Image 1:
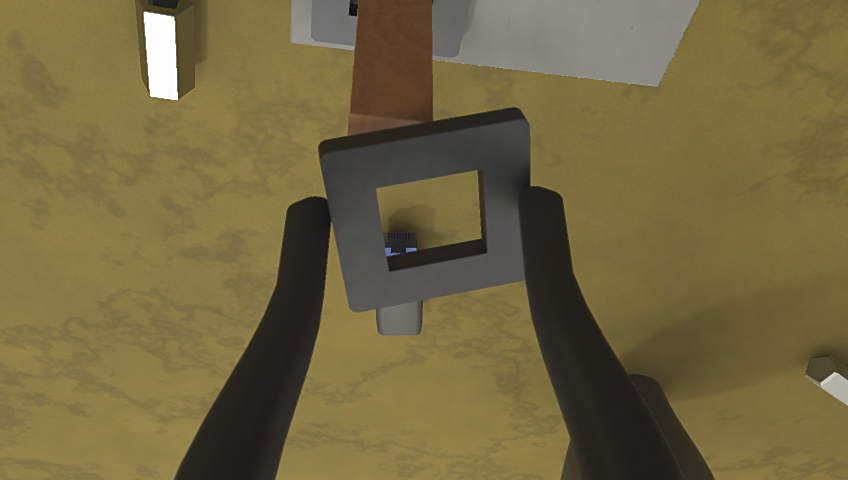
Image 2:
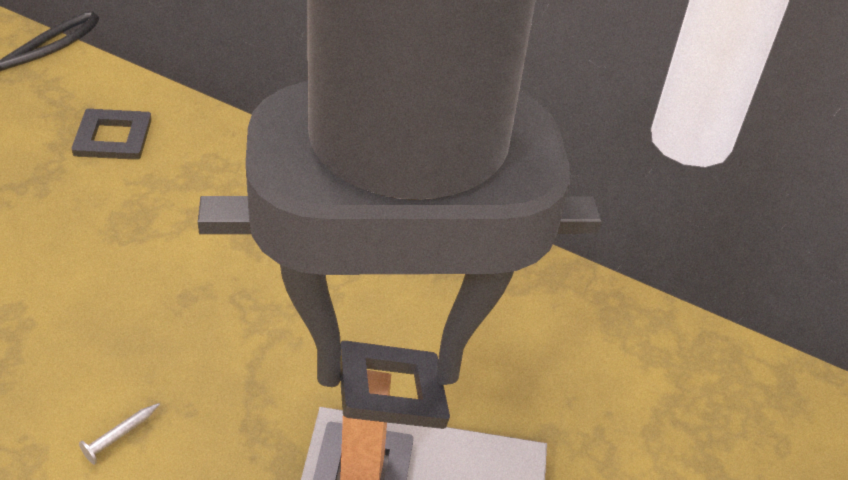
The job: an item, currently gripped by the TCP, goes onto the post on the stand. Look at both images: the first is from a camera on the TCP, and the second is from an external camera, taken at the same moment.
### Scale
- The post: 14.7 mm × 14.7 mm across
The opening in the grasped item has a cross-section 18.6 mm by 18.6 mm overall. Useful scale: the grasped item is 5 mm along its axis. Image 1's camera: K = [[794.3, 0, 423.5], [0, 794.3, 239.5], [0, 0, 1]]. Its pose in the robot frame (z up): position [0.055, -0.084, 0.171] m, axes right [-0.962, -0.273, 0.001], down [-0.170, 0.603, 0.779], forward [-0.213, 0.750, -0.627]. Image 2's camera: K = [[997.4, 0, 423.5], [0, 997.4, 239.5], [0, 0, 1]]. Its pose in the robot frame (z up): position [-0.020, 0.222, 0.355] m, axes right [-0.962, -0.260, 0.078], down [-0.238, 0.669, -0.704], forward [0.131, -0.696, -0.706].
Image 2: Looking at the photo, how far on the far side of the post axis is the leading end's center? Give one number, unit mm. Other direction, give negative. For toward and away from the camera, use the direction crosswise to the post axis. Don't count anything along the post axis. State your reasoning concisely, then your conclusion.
Image 2: leading end at (390, 388), post at (367, 386)
Image 1: leading end at (429, 207), post at (386, 147)
Let g be the gap along the axis, d the offset away from image 2's camera, and s the offset to the right in image 2
s ≈ 8.0 mm
In image 2 it looks -0.3 mm out along the axis: 0.59 g + 0.8 d - 0.02 s = -0.3
In image 1 it looks 10.4 mm out along the axis: 0.7 g - 0.71 d - 0.02 s = 10.4
Solving: g = 8.5 mm, d = -6.5 mm
Final answer: -6.5

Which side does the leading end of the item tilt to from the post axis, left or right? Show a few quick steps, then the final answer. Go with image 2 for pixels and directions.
Leading end at (390, 388)
10 mm back along its center line: (397, 366)
If it were straight, that would be at (392, 371)
The difference has a component of 5.1 px right
At about 2.96 px/mm, that's 5.1 / 2.96 = 1.7 mm
Its back end leans asin(1.7 / 10) = 10° that way, so its leading end points left
Final answer: Left

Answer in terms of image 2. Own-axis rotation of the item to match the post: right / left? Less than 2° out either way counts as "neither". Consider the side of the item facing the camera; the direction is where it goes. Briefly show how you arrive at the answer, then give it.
Across its leading end, its midline runs from (340, 382) to (440, 394)
Matched to the post, that would run from (340, 375) to (440, 402)
So it's rolled about 13° right
Final answer: Left

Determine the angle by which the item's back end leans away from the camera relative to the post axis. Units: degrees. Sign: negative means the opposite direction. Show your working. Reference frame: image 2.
Leading end at (390, 388)
10 mm back along its center line: (397, 366)
If it were straight, that would be at (392, 371)
The difference has a component of 5.9 px away from the camera
At about 2.37 px/mm, that's 5.9 / 2.37 = 2.5 mm
Its back end leans asin(2.5 / 10) = 14° that way, so its leading end points towards the camera
Final answer: +14

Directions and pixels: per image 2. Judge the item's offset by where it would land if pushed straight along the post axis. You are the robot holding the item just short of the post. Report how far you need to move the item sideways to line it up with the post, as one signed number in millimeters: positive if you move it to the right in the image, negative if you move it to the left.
-8.0 mm

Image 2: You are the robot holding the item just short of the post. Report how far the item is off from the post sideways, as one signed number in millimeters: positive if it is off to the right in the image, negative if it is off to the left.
+8.0 mm

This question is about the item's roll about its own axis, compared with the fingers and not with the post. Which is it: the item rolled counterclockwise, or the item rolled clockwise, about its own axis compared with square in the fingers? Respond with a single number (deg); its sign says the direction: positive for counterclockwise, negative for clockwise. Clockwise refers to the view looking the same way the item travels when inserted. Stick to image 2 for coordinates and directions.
+1
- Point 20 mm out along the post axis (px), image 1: (383, 232)
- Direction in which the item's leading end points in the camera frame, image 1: [-0.18, -0.59, 0.79]
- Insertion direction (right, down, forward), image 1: [0.00, -0.78, 0.63]
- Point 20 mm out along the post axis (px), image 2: (370, 351)
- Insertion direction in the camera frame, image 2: [-0.08, 0.70, 0.71]
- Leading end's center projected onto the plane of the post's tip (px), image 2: (389, 403)
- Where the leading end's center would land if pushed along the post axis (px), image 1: (429, 173)

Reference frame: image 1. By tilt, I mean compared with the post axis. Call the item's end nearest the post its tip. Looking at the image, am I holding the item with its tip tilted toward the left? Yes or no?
Yes

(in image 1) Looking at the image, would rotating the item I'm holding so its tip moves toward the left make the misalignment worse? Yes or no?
Yes
